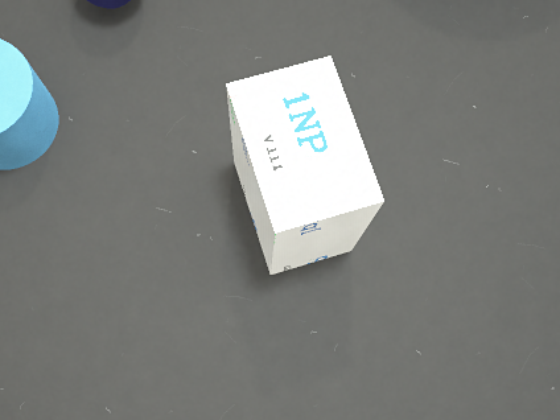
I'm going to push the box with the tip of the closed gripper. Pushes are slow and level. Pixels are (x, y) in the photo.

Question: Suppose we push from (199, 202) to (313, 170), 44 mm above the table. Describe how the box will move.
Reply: It slides along with almost no turn.
